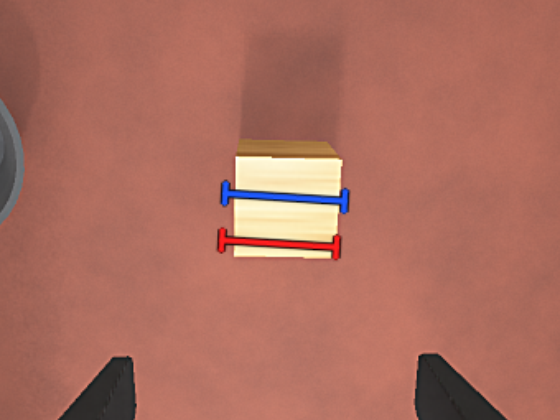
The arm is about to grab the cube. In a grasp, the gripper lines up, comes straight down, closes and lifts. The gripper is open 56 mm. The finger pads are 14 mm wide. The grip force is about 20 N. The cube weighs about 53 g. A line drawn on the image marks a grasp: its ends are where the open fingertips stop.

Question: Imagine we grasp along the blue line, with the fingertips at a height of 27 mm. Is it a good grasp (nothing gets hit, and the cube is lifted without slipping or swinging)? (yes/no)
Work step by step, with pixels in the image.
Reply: Open fingertips: (225, 193) and (344, 201)
Way in: clear.
The fingers overlap it by 18 mm from their tips.
Width at the pads: 44 mm
Once gripped, the pads press on it head-on.
Weight: about 53 g
Center of mass: (283, 194), 0 mm horizontally from the middle of where it's gripped
The pads can hold that.
Answer: yes
